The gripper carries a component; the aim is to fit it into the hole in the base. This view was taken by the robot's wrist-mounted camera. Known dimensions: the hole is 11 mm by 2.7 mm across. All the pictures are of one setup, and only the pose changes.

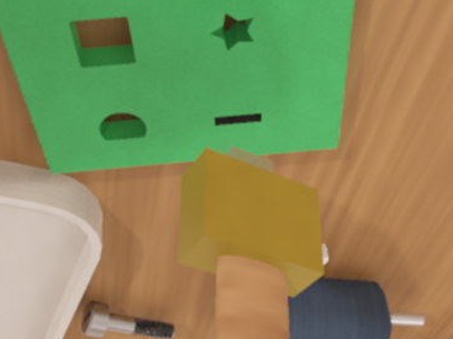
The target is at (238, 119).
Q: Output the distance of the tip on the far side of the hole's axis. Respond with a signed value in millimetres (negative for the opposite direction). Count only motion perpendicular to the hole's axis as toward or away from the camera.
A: -13
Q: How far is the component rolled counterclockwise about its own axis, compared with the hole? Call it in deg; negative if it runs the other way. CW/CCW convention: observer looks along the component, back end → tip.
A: -32
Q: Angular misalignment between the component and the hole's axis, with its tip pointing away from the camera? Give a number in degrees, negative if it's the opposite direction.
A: -2
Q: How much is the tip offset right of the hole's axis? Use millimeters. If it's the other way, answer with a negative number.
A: 1
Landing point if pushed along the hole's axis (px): (238, 75)

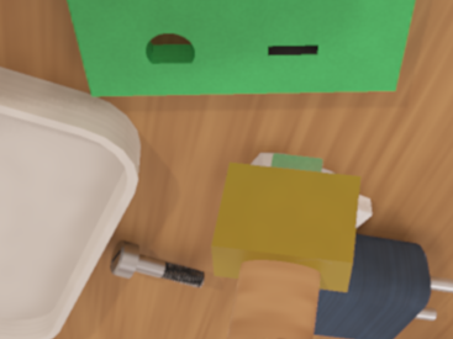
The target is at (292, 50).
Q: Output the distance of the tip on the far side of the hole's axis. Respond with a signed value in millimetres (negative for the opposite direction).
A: 2
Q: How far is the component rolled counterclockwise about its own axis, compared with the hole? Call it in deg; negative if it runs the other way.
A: 0
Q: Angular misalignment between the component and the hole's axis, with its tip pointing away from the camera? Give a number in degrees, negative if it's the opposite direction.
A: 1
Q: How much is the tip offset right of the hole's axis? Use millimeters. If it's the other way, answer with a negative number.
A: 0
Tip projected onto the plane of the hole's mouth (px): (291, 57)

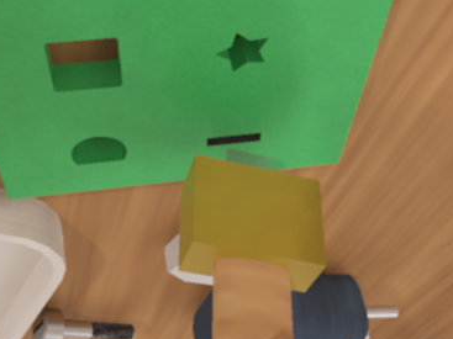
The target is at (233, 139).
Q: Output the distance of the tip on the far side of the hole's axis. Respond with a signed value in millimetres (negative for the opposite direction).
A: 1
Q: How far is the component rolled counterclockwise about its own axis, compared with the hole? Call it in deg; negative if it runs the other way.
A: -15
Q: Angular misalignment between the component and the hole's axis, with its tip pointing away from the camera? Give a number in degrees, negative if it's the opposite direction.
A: 7
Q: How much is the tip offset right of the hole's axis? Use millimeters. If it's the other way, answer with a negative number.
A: 2
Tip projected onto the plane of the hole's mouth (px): (246, 141)

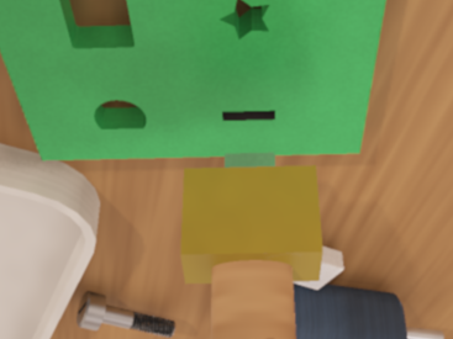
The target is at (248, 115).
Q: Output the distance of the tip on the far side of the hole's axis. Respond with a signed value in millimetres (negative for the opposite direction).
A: 0
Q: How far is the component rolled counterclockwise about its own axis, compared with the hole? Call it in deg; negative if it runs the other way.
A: 0
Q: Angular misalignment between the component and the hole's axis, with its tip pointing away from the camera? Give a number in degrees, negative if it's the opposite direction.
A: 0
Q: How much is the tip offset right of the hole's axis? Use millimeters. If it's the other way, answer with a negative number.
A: 0
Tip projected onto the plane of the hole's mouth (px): (248, 115)

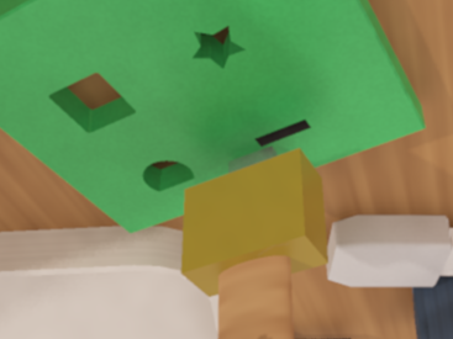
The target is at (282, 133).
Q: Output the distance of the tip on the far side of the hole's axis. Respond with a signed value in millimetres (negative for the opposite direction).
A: 5
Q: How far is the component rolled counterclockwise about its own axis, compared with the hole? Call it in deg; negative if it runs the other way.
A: -1
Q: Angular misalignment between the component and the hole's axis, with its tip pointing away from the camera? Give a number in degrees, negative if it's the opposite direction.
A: 0
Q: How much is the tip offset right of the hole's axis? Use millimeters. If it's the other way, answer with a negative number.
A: -6
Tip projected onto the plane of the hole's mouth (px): (252, 152)

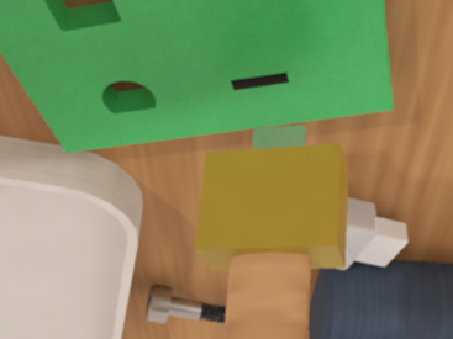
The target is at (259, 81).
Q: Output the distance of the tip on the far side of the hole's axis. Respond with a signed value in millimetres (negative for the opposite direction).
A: 3
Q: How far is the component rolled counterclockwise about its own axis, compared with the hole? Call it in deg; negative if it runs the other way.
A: 2
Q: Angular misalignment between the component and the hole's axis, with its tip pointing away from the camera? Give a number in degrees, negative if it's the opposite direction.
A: -10
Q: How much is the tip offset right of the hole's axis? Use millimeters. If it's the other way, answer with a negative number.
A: 4
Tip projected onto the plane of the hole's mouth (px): (280, 93)

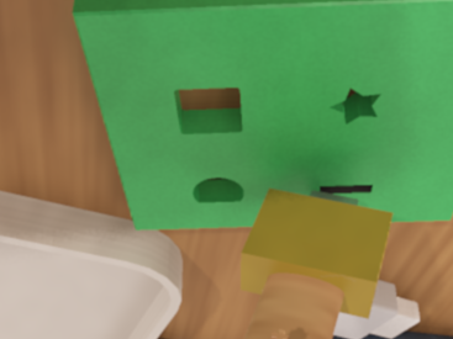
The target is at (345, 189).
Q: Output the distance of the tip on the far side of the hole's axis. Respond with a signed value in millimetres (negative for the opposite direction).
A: 0
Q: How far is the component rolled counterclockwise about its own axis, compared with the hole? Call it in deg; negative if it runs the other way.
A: -1
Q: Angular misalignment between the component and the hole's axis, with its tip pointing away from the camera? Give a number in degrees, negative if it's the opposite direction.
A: 16
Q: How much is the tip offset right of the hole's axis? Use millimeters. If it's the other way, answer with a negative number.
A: -2
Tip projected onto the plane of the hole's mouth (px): (334, 191)

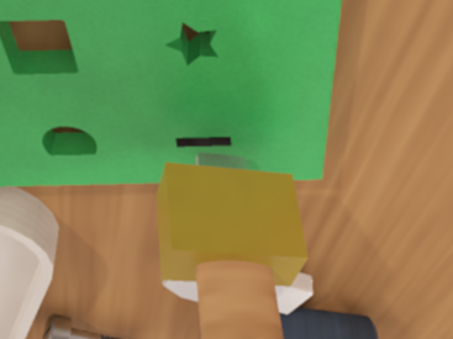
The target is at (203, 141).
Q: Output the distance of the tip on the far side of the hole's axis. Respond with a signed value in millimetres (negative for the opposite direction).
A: 2
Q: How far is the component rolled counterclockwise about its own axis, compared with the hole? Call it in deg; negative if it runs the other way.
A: -17
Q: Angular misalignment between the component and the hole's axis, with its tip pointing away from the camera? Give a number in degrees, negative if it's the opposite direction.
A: 0
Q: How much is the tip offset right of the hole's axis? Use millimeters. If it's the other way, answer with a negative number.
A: 3
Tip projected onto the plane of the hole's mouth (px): (220, 148)
